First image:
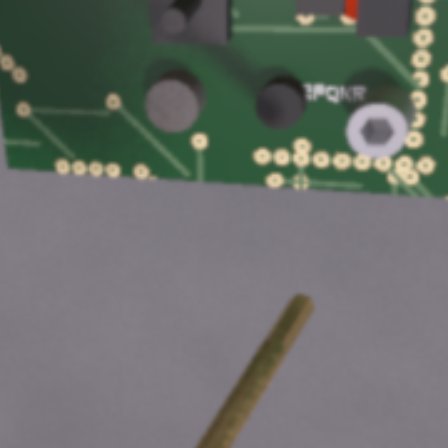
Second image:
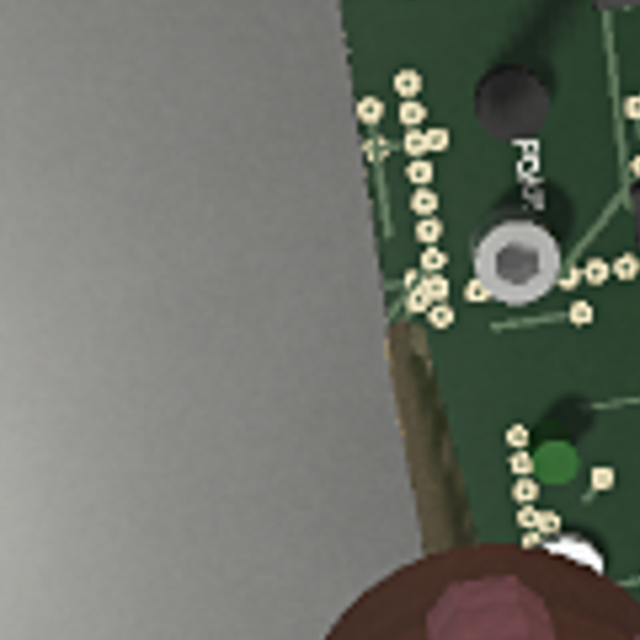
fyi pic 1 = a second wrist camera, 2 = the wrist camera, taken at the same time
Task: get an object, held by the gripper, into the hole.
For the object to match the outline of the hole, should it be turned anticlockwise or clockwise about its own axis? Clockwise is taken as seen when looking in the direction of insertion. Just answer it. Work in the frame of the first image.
anticlockwise
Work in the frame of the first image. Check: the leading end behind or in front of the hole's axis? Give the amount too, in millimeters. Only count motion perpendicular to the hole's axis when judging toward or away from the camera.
10.8 mm behind
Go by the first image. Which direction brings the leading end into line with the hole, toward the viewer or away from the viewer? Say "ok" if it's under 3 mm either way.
toward
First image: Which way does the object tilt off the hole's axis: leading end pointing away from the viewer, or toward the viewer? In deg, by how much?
1 degree toward
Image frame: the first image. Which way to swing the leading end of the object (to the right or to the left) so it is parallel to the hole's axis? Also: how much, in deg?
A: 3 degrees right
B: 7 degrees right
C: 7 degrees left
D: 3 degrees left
D
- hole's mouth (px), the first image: (377, 131)
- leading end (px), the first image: (302, 303)
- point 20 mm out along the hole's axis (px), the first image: (333, 216)
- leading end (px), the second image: (404, 338)
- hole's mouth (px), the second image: (517, 263)
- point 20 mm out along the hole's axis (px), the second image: (546, 340)
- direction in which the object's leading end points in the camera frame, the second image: [-0.02, -0.25, 0.97]
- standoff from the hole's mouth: 21.9 mm
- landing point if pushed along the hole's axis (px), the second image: (386, 253)
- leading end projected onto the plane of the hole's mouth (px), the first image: (350, 208)
